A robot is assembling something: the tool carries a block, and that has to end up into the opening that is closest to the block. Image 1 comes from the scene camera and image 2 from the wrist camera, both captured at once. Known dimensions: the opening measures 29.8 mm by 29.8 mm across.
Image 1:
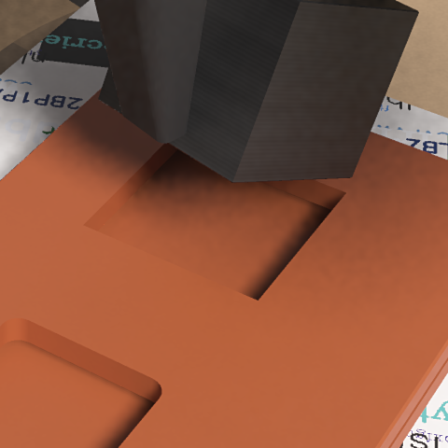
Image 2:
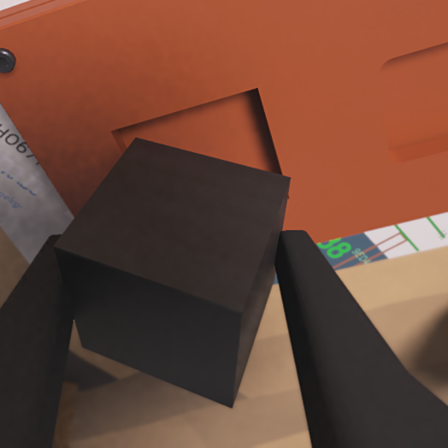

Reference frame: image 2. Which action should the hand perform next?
Tilt the block's tail end 24° right, pivoting on its leading end. Roll it 18° counterclockwise, as seen from its tail end. Then push it straight in.
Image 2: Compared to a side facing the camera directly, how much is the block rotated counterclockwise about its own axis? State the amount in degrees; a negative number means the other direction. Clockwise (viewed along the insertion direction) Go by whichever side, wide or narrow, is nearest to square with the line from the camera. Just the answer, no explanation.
17
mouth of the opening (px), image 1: x=216, y=208
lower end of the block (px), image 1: x=225, y=139
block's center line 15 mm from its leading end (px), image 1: x=259, y=44
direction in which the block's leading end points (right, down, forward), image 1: [-0.28, 0.88, 0.38]
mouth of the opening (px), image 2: x=205, y=166
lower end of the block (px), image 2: x=208, y=211
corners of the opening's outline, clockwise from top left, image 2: x=110, y=130, x=257, y=87, x=289, y=198, x=162, y=231
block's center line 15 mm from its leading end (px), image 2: x=177, y=274
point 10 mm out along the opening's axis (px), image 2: x=208, y=199
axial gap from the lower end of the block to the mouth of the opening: 13 mm
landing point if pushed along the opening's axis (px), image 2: x=204, y=166
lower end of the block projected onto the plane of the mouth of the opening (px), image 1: x=216, y=208
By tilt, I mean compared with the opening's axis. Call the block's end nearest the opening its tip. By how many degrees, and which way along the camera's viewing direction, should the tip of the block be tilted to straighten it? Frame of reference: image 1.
21° away from the camera
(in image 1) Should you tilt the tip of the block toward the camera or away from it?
away
